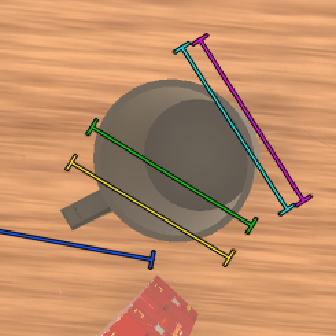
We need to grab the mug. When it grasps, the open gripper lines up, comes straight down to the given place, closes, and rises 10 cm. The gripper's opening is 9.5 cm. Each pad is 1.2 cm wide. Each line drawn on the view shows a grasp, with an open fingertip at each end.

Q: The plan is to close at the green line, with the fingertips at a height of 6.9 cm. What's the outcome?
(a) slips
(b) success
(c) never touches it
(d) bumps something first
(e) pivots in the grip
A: b
